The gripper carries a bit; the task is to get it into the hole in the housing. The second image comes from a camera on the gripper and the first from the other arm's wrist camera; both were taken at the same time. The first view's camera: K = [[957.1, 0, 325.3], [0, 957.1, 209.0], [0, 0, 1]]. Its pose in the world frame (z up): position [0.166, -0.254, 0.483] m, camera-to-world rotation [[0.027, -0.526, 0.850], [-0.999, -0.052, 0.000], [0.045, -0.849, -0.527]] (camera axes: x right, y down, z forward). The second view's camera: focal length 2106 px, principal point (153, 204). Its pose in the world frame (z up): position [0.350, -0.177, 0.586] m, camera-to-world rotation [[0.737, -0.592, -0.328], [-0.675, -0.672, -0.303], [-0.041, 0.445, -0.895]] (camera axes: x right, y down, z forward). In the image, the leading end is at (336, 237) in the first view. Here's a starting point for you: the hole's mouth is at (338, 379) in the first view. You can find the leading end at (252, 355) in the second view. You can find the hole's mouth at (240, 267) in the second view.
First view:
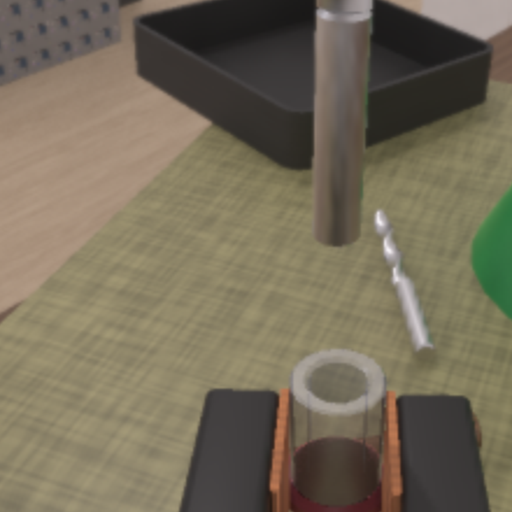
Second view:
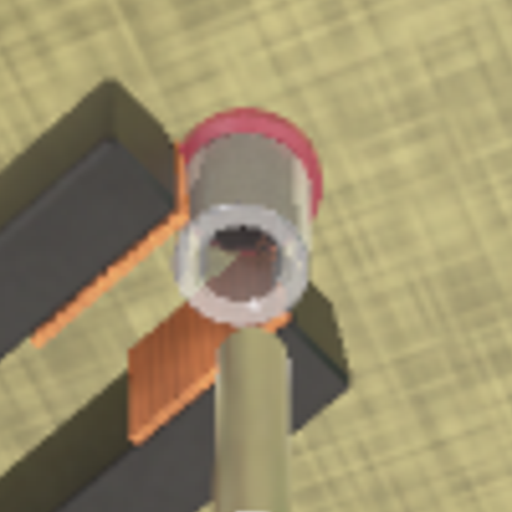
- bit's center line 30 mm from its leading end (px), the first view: (343, 38)
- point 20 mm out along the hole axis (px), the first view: (340, 273)
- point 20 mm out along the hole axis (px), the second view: (235, 357)
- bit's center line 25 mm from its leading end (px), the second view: (252, 493)
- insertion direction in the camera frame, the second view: [0.07, -0.42, 0.90]
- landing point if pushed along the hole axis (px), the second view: (257, 246)
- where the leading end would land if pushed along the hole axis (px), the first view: (333, 365)
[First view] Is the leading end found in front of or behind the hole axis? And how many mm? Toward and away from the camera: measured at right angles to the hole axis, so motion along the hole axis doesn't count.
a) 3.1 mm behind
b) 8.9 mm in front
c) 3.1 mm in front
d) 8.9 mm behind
a
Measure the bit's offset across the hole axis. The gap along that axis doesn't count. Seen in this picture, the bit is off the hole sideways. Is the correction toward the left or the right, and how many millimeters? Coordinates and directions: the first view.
Toward the right, 0.7 mm
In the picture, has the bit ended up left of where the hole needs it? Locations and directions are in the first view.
Yes
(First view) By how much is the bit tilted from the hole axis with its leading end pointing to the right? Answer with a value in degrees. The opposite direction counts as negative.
-1
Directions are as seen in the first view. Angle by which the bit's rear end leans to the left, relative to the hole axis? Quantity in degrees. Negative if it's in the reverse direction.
-1
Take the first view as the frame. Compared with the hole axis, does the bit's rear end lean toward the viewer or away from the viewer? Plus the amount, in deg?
away, 1 degree
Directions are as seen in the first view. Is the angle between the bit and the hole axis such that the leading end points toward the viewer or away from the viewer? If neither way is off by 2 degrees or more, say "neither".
neither
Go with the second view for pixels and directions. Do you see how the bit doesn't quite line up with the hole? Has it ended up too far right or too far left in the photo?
It's ended up too far right.
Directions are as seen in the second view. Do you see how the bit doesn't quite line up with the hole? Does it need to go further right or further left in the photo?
It needs to go further left.
